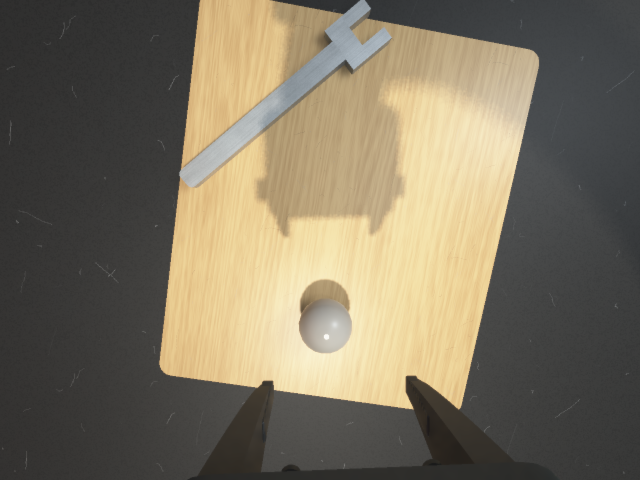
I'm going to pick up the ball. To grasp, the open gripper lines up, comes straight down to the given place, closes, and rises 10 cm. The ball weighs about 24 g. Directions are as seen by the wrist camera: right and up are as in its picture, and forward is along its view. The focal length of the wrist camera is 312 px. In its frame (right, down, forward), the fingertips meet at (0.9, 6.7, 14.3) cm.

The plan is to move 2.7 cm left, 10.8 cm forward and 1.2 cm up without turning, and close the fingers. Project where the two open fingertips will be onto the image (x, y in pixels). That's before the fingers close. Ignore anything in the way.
(260, 308) and (335, 306)

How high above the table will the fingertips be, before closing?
1.7 cm

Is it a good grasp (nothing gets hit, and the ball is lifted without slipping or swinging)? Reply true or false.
false
